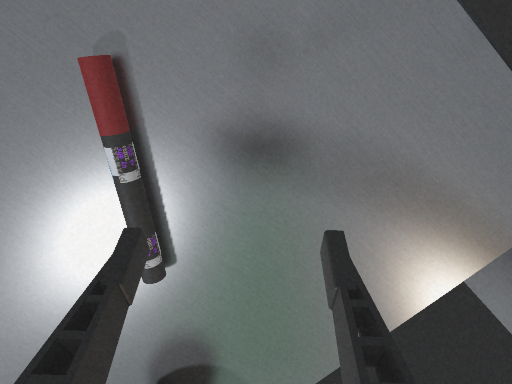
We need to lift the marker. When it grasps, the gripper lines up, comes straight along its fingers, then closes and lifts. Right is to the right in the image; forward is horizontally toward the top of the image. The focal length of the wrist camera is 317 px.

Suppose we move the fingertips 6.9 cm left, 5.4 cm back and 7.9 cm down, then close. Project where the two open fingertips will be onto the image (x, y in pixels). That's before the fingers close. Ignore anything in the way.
(94, 246) and (188, 247)

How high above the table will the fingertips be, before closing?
1.0 cm

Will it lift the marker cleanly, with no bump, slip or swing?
Yes.

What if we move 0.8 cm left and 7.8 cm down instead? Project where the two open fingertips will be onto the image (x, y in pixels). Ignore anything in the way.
(179, 169) and (285, 170)

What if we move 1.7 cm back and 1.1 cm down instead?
(161, 259) and (313, 262)
